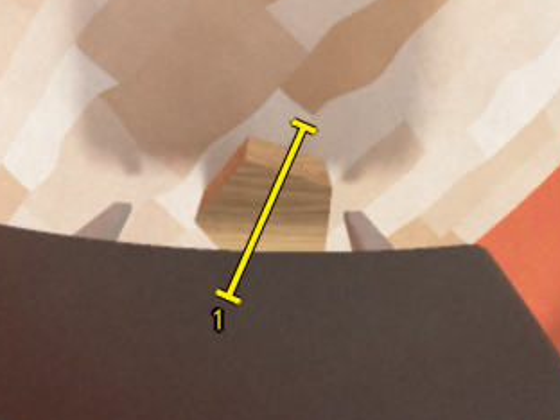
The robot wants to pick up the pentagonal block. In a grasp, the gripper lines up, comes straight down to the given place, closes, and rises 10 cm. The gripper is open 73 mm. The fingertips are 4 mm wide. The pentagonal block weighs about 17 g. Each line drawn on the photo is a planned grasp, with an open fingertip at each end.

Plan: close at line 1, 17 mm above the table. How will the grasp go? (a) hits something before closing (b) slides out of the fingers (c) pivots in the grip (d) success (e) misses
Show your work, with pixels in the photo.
Open fingertips: (228, 296) and (304, 126)
Way in: clear.
The fingers overlap it by 4 mm from their tips.
Width at the pads: 42 mm
Once gripped, the pads press on it about 20° from head-on.
Weight: about 17 g
Center of mass: (268, 208), 2 mm horizontally from the middle of where it's gripped
The pads can hold that.
Answer: d
